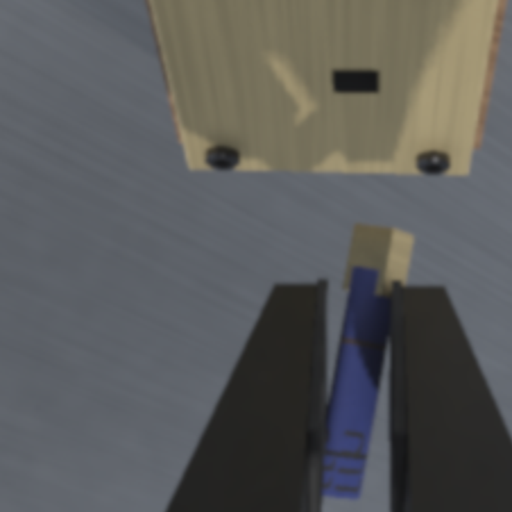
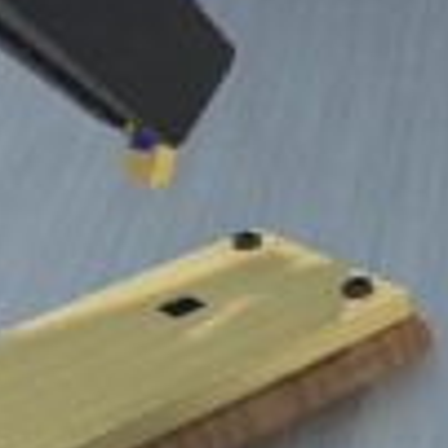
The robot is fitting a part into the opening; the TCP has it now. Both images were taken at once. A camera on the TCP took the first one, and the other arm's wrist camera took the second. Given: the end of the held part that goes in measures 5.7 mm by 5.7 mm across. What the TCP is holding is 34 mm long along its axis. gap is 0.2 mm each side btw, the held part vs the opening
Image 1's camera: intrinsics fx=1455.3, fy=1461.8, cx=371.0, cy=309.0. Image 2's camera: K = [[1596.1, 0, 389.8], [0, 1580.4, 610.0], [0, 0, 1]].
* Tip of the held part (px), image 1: (384, 229)
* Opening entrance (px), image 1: (355, 81)
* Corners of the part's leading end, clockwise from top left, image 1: (354, 222), (393, 227), (414, 235), (375, 230)
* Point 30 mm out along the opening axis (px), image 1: (350, 297)
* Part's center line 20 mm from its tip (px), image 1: (355, 387)
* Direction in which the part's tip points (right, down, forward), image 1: [0.18, -0.98, 0.04]
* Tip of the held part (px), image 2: (143, 178)
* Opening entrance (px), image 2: (181, 306)
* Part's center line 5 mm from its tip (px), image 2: (149, 147)
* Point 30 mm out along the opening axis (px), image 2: (145, 126)
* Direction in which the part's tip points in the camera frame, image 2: [-0.24, 0.83, 0.51]
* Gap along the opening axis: 20.7 mm
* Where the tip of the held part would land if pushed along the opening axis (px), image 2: (168, 299)
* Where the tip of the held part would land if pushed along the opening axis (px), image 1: (386, 82)
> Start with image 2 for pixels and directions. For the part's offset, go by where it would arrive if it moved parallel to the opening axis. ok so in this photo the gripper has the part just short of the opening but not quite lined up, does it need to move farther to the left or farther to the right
farther to the right
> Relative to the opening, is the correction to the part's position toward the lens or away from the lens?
Toward the lens
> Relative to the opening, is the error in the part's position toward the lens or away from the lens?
Away from the lens
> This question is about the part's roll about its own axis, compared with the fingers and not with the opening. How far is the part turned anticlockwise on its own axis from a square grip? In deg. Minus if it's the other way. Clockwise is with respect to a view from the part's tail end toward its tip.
29
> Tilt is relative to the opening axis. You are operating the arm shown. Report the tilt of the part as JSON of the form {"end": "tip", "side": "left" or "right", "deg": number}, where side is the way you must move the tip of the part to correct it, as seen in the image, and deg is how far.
{"end": "tip", "side": "right", "deg": 21}
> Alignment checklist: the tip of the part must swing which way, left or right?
right
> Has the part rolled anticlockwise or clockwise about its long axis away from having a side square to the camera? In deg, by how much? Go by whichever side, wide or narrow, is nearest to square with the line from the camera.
Can't tell exactly from this view: probably between 48° clockwise and 9° anticlockwise. I'd look again from closer, or from another side.
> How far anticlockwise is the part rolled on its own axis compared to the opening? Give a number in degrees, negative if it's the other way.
27
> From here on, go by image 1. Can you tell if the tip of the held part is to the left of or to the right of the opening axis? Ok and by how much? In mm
4.0 mm right
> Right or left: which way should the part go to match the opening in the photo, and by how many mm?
Left, 4.0 mm
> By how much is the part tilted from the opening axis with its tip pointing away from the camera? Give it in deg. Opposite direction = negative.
-18
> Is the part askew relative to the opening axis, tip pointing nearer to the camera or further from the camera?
Nearer
